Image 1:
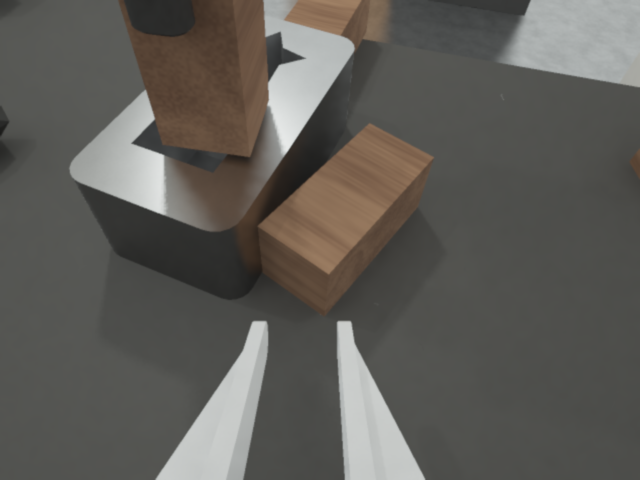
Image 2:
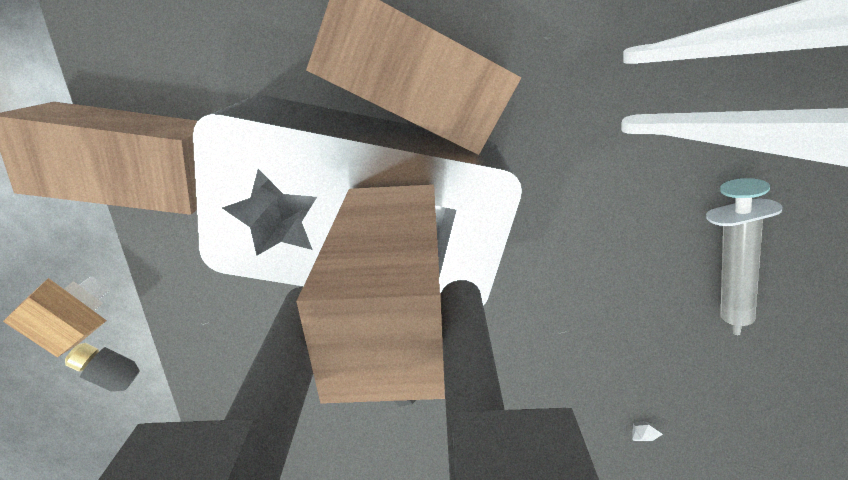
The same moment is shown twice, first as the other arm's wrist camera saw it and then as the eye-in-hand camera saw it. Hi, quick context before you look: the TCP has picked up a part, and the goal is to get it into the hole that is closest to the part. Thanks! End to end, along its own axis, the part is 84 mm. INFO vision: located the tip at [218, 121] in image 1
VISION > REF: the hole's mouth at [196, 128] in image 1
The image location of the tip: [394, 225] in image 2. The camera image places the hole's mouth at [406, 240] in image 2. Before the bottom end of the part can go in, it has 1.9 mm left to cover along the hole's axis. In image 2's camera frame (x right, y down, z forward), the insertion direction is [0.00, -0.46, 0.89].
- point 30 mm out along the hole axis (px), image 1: [183, 69]
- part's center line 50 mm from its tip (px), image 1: [199, 11]
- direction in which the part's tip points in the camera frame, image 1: [-0.04, 0.58, 0.81]
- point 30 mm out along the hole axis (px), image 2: [403, 273]
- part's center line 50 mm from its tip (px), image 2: [385, 285]
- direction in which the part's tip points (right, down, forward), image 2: [0.00, -0.46, 0.89]
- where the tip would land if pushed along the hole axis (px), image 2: [395, 223]
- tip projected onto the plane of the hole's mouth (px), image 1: [219, 124]
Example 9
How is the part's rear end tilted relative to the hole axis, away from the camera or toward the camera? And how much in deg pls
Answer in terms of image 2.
0.0°
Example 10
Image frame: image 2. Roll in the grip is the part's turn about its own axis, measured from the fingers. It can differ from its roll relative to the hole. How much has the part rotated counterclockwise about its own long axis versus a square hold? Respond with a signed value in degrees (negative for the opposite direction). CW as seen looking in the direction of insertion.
0.0
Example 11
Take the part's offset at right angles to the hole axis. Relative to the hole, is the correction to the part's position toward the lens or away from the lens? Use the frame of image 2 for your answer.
Away from the lens
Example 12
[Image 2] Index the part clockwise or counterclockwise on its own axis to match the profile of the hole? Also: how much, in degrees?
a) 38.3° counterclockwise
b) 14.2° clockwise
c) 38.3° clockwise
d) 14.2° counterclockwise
b
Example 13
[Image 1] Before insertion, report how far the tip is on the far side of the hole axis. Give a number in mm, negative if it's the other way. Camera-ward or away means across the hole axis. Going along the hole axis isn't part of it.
0.4
